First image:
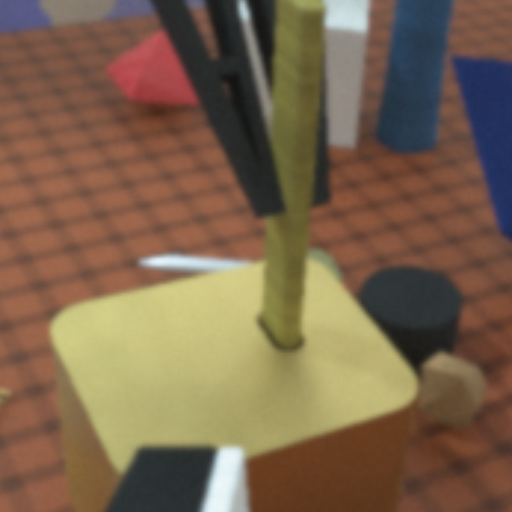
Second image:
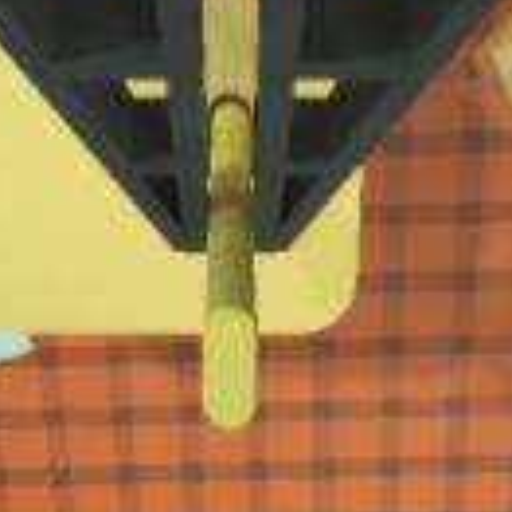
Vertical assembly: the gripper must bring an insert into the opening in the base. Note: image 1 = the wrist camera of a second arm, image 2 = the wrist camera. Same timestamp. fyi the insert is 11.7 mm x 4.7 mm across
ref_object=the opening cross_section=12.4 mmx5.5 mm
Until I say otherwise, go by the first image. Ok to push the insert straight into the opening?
Yes. It's lined up and straight, so guide it straight in.

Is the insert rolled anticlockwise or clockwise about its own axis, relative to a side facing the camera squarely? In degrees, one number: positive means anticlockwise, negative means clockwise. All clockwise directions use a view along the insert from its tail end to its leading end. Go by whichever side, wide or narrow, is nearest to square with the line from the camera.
28

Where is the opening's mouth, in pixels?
(280, 329)

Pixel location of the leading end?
(280, 329)

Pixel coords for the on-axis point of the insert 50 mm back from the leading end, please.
(295, 103)

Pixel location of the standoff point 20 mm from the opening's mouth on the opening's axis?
(285, 247)

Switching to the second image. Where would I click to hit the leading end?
(230, 144)

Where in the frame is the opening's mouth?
(230, 141)

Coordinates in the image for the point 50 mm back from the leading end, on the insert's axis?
(230, 285)

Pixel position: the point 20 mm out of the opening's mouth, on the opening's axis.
(230, 187)

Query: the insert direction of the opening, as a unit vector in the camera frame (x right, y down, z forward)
[0.00, -0.42, 0.91]

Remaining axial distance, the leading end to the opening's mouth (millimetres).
0 mm

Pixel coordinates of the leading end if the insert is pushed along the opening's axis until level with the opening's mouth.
(230, 143)

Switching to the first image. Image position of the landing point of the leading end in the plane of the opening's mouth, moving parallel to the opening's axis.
(280, 330)
